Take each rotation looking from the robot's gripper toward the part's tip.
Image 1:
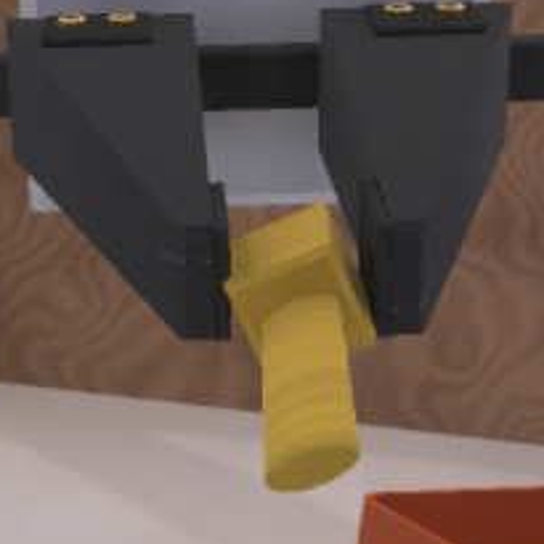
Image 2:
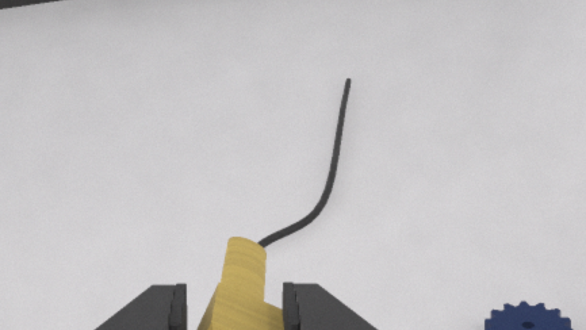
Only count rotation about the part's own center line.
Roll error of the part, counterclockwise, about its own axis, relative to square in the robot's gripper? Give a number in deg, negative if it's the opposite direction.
-24

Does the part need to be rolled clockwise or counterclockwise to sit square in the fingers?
Counterclockwise
